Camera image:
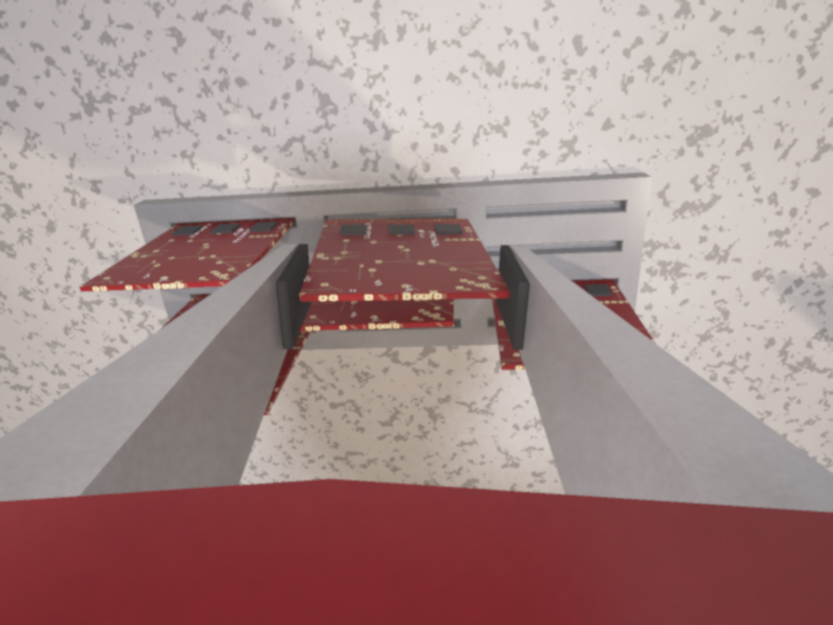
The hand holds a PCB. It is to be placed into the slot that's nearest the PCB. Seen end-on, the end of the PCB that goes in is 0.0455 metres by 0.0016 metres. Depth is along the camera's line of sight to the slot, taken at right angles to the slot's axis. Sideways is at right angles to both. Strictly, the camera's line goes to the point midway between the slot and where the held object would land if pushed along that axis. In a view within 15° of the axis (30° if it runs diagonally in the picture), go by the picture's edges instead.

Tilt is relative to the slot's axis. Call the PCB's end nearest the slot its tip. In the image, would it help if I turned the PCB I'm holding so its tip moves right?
Yes
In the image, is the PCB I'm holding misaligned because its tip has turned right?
No
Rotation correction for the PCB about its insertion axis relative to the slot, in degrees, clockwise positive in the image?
-5
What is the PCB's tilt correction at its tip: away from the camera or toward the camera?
The tip needs 4° toward the camera.
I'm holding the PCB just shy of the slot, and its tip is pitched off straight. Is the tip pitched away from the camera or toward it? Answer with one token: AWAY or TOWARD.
AWAY
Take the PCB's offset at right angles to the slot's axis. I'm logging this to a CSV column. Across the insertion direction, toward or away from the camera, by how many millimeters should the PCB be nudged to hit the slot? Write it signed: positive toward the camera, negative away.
-6.3
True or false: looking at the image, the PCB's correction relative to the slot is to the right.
False
